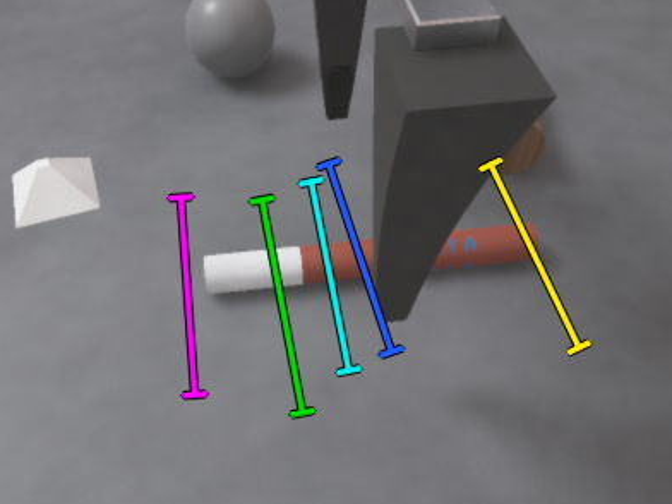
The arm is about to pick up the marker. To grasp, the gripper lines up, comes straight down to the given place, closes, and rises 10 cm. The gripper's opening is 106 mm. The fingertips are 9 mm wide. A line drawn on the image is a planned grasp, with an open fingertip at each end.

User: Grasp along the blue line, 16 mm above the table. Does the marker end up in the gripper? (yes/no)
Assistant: no
